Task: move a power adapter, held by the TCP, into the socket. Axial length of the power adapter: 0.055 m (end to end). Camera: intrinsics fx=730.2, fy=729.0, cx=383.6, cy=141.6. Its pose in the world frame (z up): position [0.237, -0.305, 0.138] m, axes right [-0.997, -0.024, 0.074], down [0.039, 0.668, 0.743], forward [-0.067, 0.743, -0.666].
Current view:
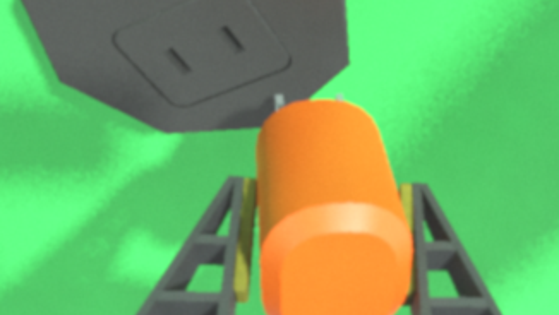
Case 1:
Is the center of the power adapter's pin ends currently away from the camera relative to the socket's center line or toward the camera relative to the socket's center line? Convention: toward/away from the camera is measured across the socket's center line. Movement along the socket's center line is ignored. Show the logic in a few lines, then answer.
Tip at (308, 106), socket at (204, 51)
Gap along the axis ≈ 3.6 mm
Pushed straight in, it lands at (308, 94)
Its miss has a component of 35.8 px away from the camera
Scale that way ≈ 3.48 px/mm
Offset = 35.8 / 3.48 = 10.3 mm
Answer: away
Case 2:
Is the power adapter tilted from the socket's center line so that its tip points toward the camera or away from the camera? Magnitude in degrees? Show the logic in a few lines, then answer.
If it were straight, the power adapter would be seen about 45° from end-on
It's seen about 31° from end-on
Its back end leans 45 - 31 = 14° toward the camera, so its tip points away from the camera
Answer: away, 14°
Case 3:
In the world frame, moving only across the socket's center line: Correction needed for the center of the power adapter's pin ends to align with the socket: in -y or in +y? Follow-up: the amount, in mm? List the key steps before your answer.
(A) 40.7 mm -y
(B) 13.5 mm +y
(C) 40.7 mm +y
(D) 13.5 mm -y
Move right ≈ -22.3 mm, along [-0.99, 0.15, 0.00]
Move away from the camera ≈ -10.3 mm, along [0.15, 0.99, 0.00]
y: -22.3 × 0.15 + -10.3 × 0.99 = -13.5 mm
Answer: D
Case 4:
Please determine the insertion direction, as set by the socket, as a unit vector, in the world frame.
[0.00, 0.00, -1.00]
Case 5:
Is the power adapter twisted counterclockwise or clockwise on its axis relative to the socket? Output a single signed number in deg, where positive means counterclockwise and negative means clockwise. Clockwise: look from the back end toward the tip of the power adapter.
-29
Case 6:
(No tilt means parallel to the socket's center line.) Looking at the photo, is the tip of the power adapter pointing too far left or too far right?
It's pointing too far left.
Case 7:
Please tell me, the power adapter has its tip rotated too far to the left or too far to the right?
Too far to the left.
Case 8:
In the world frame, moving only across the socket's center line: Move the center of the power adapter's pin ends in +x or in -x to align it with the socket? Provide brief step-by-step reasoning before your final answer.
Move right ≈ -22.3 mm, along [-0.99, 0.15, 0.00]
Move away from the camera ≈ -10.3 mm, along [0.15, 0.99, 0.00]
x: -22.3 × -0.99 + -10.3 × 0.15 = 20.5 mm
Answer: +x
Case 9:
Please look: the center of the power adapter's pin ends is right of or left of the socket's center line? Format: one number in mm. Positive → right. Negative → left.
22.3
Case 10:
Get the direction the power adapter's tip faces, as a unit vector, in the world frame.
[0.09, 0.25, -0.96]
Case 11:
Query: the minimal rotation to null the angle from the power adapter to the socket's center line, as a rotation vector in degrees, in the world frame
[-15, 5, 0]
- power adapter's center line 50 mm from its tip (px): (335, 264)
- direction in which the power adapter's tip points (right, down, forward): [-0.17, -0.55, 0.82]
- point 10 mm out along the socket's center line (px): (199, 85)
